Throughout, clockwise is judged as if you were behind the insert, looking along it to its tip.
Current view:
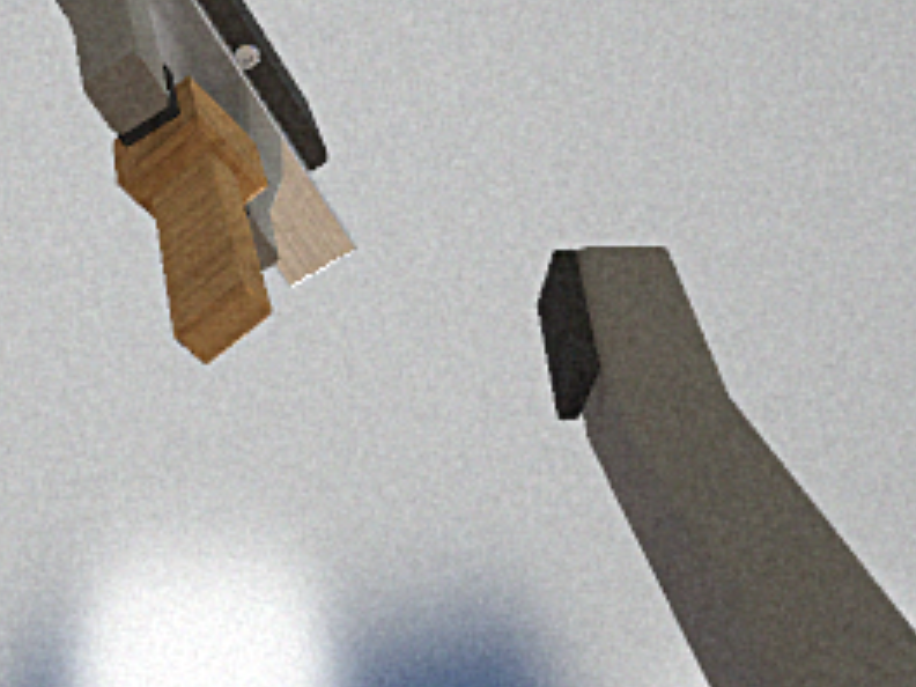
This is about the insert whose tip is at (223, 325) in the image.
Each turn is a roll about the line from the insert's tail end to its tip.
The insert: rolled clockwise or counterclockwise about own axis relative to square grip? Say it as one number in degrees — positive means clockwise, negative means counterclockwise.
10

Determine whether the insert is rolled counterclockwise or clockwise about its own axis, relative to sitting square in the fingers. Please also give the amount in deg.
Clockwise, 10°
